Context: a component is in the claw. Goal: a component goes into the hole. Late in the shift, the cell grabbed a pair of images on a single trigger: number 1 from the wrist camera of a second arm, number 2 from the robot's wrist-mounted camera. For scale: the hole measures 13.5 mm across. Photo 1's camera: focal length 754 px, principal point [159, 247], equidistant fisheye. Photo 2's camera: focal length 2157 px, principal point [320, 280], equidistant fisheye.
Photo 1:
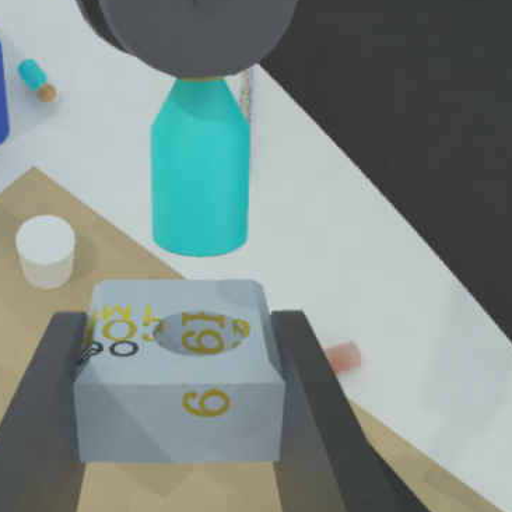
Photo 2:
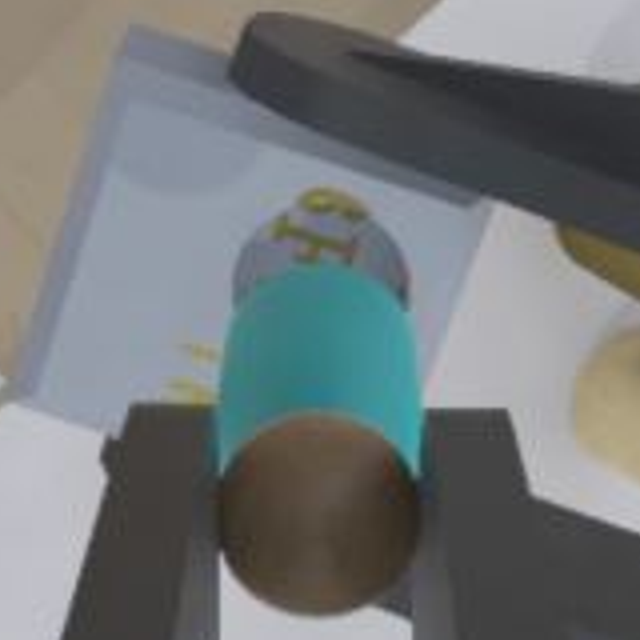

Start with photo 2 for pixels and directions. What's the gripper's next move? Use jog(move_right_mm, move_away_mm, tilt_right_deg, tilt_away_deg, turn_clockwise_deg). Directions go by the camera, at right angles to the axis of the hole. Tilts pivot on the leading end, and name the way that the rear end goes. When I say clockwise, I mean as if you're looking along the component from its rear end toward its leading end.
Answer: jog(0.0, 0.1, 0, 0, 0)
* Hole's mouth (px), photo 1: [198, 332]
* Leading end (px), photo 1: [200, 239]
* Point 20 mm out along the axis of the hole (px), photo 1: [199, 203]
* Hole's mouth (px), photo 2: [320, 290]
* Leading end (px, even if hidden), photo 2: [320, 353]
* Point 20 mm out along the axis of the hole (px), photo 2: [319, 381]
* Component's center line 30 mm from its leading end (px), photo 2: [317, 532]
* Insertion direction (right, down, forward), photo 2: [0.01, -0.30, 0.95]
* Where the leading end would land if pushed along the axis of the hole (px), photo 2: [321, 288]
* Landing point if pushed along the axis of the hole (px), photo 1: [199, 332]
